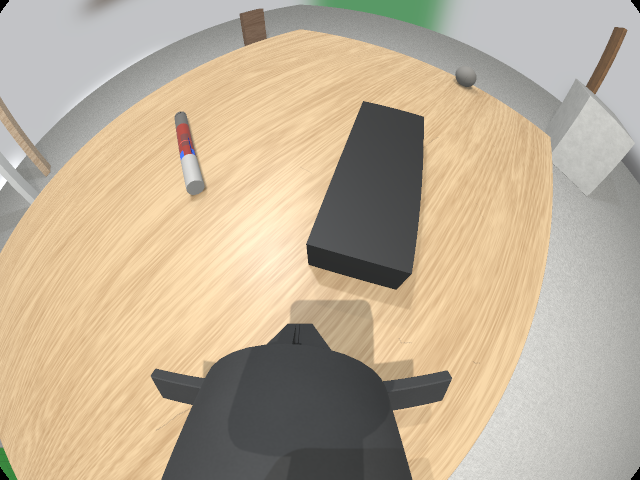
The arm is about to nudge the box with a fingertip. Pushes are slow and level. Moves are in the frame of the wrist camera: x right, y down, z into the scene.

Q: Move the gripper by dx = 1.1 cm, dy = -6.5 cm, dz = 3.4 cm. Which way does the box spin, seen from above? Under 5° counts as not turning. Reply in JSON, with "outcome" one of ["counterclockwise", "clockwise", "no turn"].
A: {"outcome": "clockwise"}
